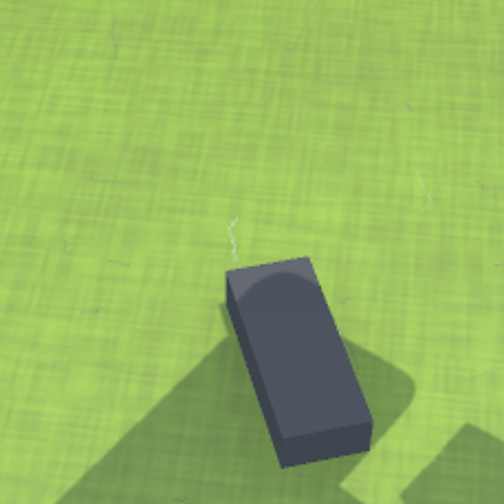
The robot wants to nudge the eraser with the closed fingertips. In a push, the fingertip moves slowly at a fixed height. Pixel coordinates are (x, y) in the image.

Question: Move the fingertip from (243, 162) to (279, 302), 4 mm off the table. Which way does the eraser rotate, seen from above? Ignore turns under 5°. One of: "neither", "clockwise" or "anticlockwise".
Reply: neither
